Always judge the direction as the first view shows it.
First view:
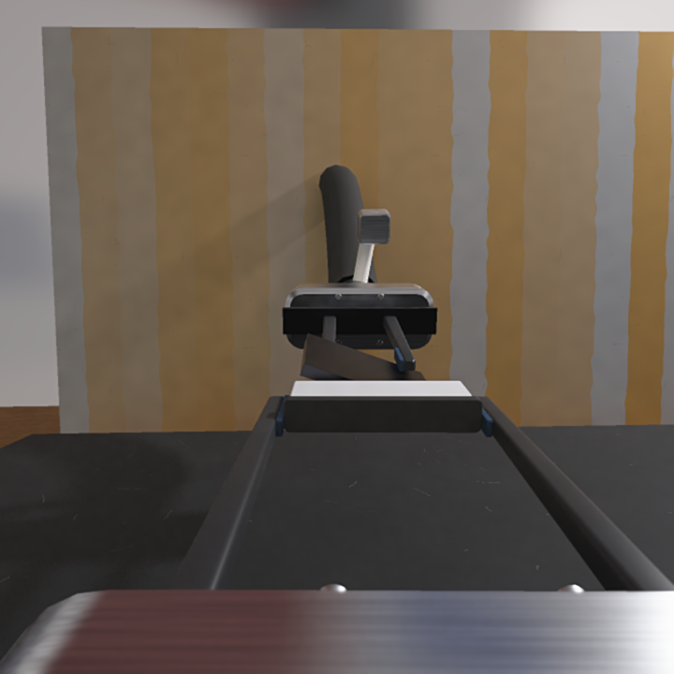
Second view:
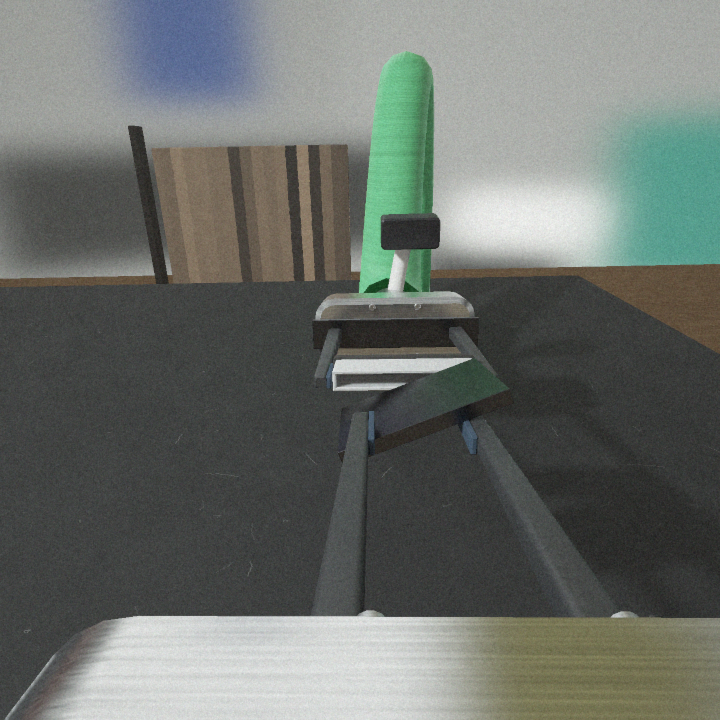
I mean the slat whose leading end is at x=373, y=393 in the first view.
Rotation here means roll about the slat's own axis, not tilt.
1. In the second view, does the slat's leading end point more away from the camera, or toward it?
Away

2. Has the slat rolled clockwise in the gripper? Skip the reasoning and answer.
Yes

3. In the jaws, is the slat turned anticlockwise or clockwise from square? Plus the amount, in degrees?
Clockwise, 20°
